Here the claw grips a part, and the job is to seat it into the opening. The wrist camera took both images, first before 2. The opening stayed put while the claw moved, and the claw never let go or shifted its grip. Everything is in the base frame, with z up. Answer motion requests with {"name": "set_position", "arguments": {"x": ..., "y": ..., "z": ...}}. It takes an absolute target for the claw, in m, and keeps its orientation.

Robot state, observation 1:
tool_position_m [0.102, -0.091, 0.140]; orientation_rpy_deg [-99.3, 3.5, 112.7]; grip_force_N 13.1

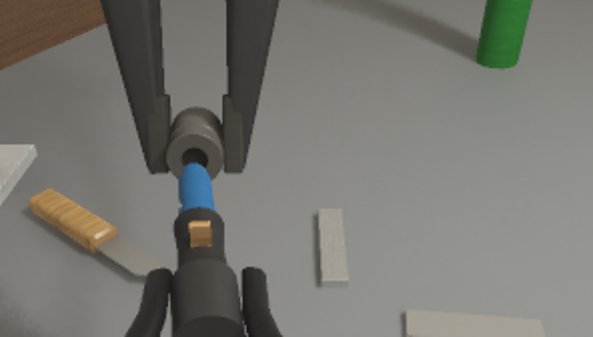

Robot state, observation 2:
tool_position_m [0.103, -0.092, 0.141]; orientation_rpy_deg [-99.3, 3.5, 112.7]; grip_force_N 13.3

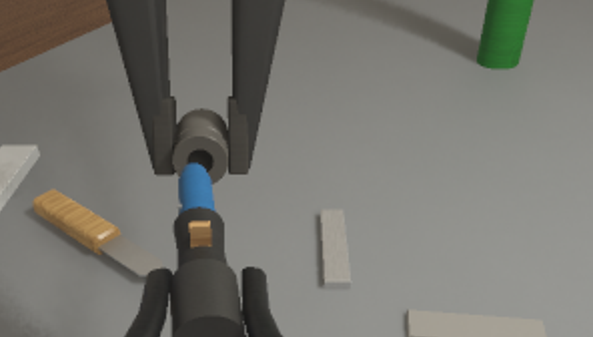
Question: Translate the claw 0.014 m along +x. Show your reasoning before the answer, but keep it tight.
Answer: Now at [0.103, -0.092, 0.141]
Move by [0.014, 0.000, 0.000]
x: 0.103 + 0.014 = 0.117
y: -0.092 + 0.000 = -0.092
z: 0.141 + 0.000 = 0.141
Final answer: {"name": "set_position", "arguments": {"x": 0.117, "y": -0.092, "z": 0.141}}
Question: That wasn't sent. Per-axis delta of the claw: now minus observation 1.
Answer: [0.001, -0.001, 0.001]
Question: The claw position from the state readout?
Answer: [0.103, -0.092, 0.141]
